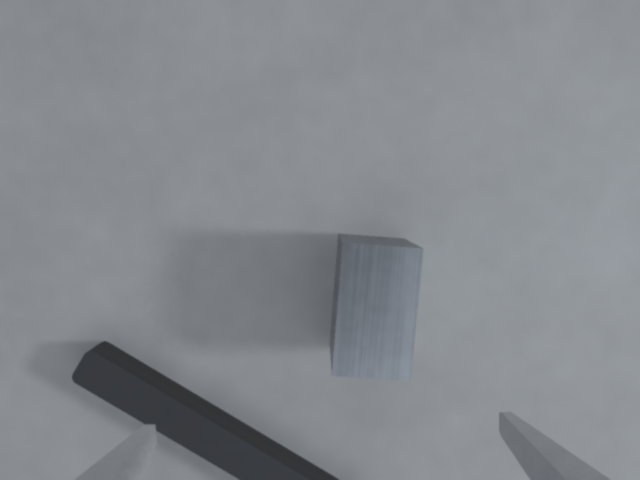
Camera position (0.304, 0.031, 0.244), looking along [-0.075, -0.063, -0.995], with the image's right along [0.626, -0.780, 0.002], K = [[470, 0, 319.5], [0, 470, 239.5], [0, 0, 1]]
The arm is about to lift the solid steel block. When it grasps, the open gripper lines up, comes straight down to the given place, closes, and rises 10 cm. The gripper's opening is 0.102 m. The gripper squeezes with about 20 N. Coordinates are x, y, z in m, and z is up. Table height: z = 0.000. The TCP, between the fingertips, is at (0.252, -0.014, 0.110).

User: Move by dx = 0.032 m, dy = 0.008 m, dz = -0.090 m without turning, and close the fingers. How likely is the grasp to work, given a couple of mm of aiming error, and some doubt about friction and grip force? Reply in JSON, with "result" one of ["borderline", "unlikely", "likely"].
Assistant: {"result": "likely"}

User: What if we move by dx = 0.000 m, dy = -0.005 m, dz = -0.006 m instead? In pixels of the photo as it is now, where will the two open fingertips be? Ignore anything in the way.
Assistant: (176, 434) and (504, 422)

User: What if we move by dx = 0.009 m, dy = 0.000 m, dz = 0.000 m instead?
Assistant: (173, 411) and (518, 399)

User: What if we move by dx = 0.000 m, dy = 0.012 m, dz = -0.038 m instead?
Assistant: (164, 362) and (435, 352)

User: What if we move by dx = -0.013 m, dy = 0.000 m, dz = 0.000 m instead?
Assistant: (130, 465) and (470, 453)

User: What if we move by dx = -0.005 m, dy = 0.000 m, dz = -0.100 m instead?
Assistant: (217, 341) and (417, 334)

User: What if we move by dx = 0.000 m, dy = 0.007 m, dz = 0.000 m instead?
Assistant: (136, 420) and (480, 408)

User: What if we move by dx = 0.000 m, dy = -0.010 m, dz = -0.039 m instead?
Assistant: (213, 395) and (480, 386)
